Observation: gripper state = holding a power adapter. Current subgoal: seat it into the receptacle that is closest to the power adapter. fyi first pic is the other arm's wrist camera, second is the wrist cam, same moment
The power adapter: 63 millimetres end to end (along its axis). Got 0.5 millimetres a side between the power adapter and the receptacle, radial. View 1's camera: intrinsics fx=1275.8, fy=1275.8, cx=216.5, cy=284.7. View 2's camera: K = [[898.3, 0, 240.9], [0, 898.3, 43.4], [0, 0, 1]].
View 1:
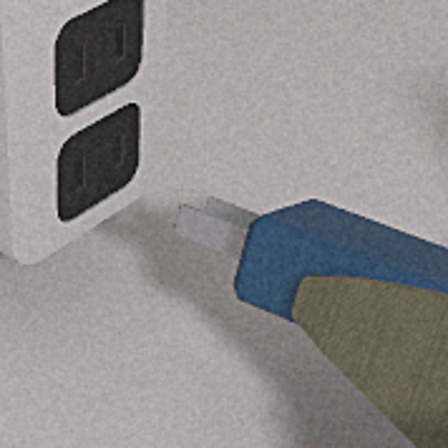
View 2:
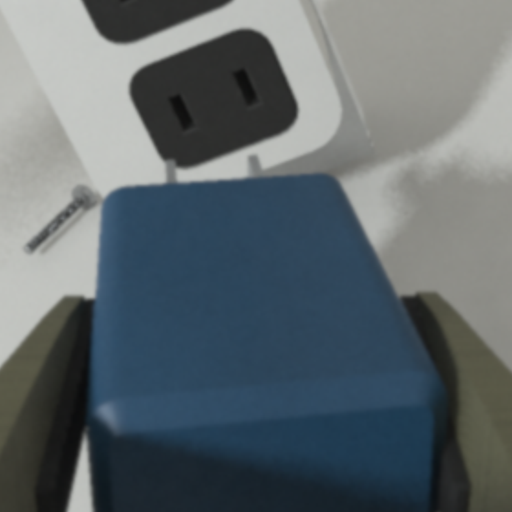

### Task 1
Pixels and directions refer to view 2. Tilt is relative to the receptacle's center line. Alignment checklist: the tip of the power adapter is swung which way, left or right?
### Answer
left
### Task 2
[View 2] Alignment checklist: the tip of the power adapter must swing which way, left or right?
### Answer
right
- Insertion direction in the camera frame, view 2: [0.00, -0.34, 0.94]
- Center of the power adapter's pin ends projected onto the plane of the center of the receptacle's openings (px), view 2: [216, 107]
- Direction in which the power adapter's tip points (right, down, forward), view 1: [-0.86, -0.36, 0.36]
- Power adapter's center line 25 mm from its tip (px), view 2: [228, 259]
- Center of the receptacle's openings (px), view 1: [100, 162]
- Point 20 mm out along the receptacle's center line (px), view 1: [170, 197]
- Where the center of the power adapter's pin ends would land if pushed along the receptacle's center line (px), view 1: [99, 167]
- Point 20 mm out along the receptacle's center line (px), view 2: [210, 150]
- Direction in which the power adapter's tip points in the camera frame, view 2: [-0.12, -0.29, 0.95]
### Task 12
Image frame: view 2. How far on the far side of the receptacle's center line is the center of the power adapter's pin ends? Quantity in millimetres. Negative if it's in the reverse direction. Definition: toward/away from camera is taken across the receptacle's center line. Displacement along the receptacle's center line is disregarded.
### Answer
1.2
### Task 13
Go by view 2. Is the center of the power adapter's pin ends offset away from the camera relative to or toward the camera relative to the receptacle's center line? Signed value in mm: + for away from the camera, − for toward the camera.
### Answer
1.2
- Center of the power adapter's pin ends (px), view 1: [192, 213]
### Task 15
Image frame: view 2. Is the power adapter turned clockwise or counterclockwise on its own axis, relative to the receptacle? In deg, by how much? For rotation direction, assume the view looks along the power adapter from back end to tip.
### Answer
Clockwise, 22°
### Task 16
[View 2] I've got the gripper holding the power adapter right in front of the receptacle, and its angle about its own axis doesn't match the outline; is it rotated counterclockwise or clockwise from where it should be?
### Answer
It's rotated 22° clockwise from where it should be.
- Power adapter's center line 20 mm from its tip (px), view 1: [275, 246]
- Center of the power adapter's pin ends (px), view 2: [211, 175]
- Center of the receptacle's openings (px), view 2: [214, 101]
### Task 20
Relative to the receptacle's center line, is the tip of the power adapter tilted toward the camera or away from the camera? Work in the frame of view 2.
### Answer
Away
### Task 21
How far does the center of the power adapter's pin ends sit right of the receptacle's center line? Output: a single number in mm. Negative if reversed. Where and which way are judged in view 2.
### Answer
0.5
